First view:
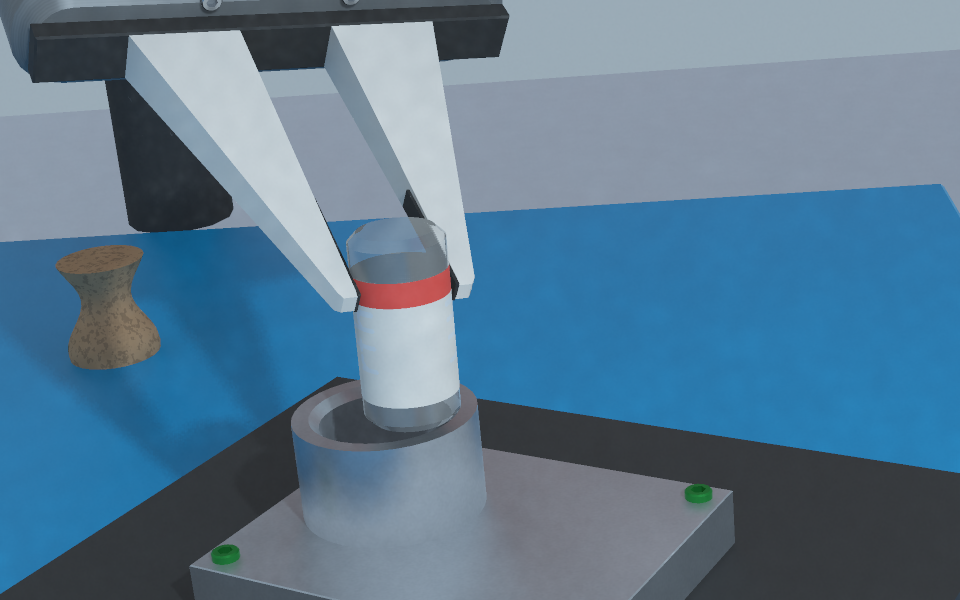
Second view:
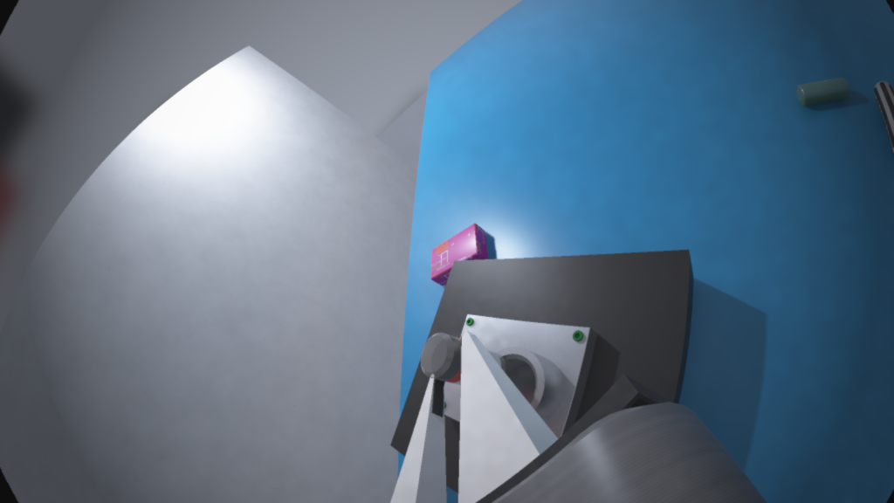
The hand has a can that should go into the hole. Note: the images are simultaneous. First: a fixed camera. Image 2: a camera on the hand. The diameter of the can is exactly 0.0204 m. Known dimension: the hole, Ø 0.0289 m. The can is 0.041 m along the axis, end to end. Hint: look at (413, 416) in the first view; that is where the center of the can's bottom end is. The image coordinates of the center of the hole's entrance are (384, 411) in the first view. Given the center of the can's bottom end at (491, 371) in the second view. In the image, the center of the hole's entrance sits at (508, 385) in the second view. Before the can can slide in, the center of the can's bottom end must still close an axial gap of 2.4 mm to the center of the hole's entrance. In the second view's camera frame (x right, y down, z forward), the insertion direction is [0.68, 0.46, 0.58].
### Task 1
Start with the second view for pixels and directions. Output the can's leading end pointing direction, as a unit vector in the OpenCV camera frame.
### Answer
[0.68, 0.44, 0.58]
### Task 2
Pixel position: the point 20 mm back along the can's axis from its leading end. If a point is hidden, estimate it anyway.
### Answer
(466, 364)
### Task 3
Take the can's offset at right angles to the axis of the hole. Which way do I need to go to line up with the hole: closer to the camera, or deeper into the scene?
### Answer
Closer to the camera.
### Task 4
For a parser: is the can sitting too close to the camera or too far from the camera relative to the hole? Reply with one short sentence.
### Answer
It is too far from the camera.
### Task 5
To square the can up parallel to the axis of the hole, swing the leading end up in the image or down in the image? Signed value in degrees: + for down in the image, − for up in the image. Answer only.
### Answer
1.0
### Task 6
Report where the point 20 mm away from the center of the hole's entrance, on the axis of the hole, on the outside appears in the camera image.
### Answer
(483, 378)
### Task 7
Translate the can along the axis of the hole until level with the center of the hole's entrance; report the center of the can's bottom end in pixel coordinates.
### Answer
(494, 372)
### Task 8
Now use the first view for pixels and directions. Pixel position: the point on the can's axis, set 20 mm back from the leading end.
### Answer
(404, 327)
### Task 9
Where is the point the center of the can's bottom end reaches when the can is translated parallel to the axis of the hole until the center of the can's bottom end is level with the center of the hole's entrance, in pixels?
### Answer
(414, 426)
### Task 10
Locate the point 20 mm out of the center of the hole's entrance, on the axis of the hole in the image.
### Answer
(374, 324)
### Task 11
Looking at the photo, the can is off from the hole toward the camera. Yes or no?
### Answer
Yes
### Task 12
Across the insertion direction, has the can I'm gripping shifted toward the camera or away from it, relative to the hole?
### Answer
It has shifted toward the camera.
